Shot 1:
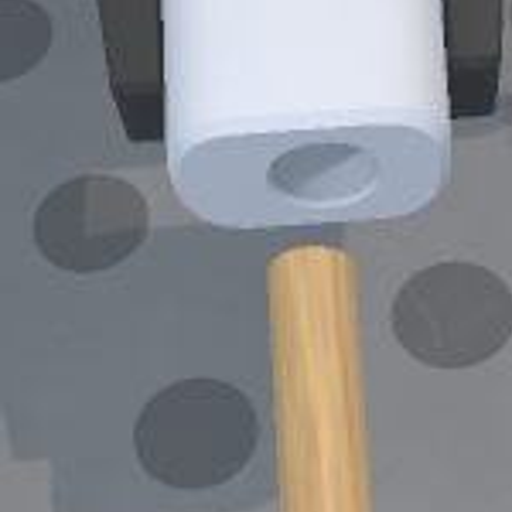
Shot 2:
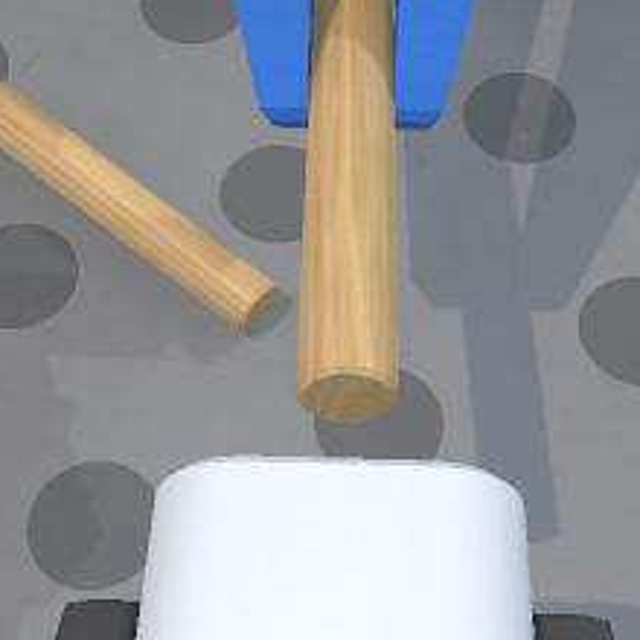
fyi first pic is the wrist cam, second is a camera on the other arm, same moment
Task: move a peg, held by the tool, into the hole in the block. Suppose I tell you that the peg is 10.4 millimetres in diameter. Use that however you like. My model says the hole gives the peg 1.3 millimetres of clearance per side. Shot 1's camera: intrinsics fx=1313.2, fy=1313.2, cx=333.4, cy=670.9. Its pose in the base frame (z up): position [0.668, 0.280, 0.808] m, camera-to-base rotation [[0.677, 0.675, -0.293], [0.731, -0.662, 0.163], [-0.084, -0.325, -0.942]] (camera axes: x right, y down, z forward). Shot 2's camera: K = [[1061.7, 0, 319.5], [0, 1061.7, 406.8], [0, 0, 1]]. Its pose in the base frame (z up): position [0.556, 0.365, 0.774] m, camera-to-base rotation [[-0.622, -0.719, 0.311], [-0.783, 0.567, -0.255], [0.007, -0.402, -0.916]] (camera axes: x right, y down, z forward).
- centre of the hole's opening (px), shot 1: x=324, y=176
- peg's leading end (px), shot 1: x=311, y=265
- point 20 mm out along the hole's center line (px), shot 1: x=332, y=331
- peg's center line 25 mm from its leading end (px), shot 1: x=323, y=465
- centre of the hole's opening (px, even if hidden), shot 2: x=321, y=509
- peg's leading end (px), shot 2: x=346, y=399
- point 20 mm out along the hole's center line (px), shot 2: x=328, y=339
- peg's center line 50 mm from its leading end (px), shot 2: x=352, y=63
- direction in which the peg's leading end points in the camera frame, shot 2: [-0.03, 0.85, -0.53]
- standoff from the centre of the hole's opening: 1.19 cm
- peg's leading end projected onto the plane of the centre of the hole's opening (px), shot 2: x=343, y=505
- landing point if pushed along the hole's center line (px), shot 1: x=306, y=173

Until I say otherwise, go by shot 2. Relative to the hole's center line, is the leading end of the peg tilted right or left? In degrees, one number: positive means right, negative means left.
0.6

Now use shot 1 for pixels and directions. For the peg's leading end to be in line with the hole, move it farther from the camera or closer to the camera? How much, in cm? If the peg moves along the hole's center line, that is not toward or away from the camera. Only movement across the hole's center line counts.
farther, 0.09 cm

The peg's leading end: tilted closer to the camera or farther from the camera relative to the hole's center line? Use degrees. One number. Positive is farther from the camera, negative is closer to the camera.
0.3
